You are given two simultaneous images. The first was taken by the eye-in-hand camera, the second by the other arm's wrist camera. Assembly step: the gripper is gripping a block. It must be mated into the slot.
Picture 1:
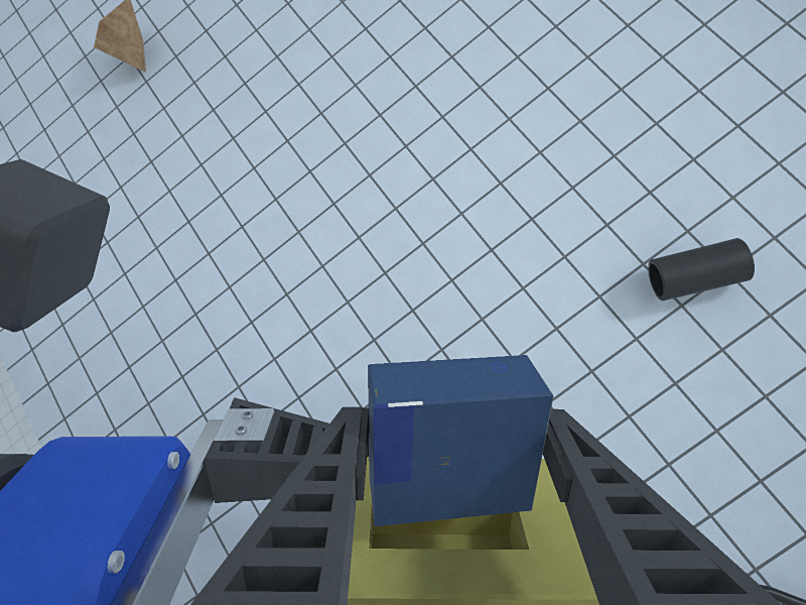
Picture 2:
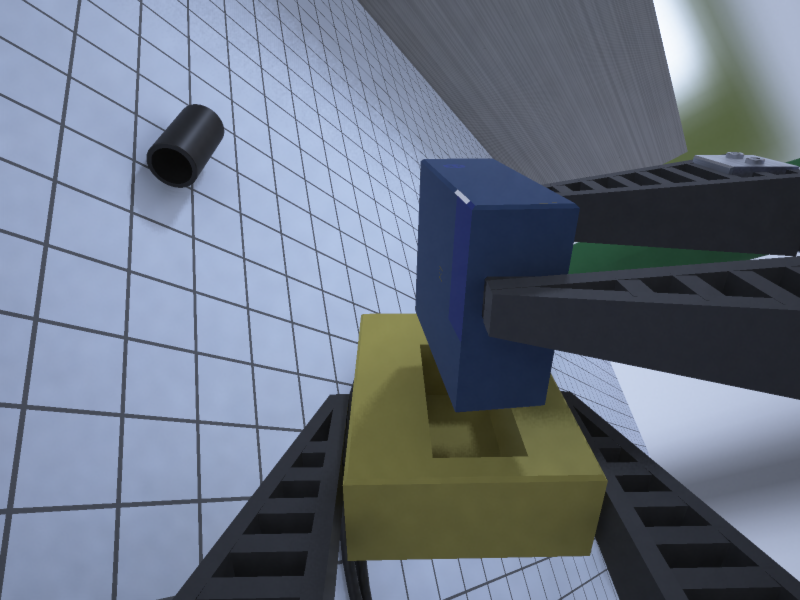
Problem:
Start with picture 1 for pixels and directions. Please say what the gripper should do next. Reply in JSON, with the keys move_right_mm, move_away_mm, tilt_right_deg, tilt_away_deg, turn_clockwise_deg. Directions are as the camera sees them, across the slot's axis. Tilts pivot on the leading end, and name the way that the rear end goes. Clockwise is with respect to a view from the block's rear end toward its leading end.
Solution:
{"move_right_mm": 0.2, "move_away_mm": 0.4, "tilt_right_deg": 0, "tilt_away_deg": 1, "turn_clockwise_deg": 7}

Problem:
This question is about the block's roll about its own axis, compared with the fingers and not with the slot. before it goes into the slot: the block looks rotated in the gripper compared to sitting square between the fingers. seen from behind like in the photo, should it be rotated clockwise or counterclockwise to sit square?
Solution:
clockwise

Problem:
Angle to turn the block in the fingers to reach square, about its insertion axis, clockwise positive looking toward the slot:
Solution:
+7°

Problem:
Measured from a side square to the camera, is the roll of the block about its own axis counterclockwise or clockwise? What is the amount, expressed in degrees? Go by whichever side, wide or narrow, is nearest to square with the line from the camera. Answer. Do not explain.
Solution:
Counterclockwise, 16°
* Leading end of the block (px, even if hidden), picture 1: x=447, y=494
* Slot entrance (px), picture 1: x=446, y=520
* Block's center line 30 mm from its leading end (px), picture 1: x=455, y=402
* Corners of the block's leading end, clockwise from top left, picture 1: x=371, y=478, x=509, y=466, x=528, y=510, x=376, y=525
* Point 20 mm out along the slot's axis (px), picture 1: x=450, y=464
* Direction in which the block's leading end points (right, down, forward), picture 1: [-0.02, 0.89, 0.45]
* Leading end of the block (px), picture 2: x=469, y=352
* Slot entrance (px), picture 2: x=465, y=391
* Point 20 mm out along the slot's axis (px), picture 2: x=470, y=310
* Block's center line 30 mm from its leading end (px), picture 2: x=482, y=214
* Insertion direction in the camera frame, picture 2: [0.00, 0.90, 0.43]
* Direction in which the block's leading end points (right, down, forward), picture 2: [-0.02, 0.90, 0.43]
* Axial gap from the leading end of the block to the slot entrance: 10 mm
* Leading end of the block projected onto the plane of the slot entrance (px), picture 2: x=466, y=391
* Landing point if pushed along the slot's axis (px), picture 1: x=445, y=521
